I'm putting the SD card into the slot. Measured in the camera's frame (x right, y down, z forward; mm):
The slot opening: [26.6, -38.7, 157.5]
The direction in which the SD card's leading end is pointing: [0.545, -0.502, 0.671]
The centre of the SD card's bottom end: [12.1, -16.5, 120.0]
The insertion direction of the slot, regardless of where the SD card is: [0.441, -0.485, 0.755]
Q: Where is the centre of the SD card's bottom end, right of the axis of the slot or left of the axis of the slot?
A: Right

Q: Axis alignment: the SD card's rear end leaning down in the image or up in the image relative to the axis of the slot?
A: Down

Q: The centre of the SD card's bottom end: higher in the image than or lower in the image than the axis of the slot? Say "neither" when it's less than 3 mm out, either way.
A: neither

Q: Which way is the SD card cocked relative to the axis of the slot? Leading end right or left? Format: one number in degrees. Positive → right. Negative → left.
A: 7
